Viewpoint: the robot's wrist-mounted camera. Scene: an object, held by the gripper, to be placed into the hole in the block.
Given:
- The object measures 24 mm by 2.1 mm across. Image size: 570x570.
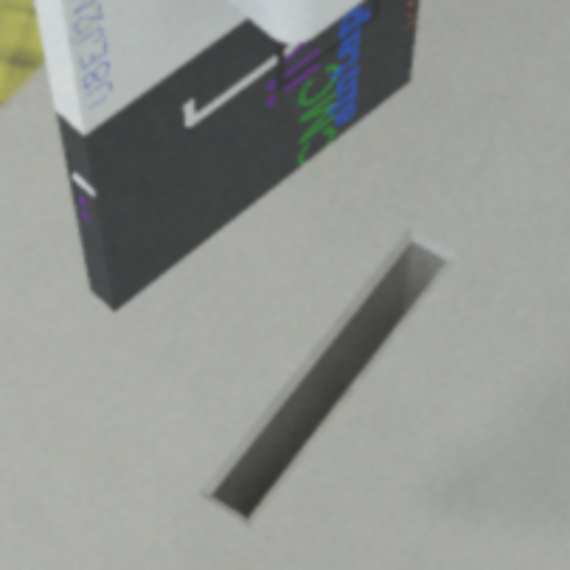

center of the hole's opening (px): (334, 369)

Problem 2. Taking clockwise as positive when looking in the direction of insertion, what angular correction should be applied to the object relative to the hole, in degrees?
-10.8°

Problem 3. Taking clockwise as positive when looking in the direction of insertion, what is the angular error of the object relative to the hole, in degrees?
10.8°
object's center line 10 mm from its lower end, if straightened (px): (254, 77)
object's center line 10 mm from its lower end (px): (255, 75)
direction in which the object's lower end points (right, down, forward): [-0.04, 0.51, 0.86]
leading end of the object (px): (257, 183)

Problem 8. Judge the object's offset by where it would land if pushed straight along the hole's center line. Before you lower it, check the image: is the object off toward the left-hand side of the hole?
Yes

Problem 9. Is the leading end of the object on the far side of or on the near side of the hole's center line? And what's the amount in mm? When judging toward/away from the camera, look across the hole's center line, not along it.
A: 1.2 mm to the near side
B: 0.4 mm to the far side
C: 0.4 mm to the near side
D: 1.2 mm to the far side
D

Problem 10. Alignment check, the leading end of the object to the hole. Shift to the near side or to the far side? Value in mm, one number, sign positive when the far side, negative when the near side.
-1.2
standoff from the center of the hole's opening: 21.3 mm
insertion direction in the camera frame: [-0.03, 0.50, 0.87]
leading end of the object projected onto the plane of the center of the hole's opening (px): (262, 353)
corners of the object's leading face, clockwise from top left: (90, 291), (386, 64), (410, 83), (114, 314)
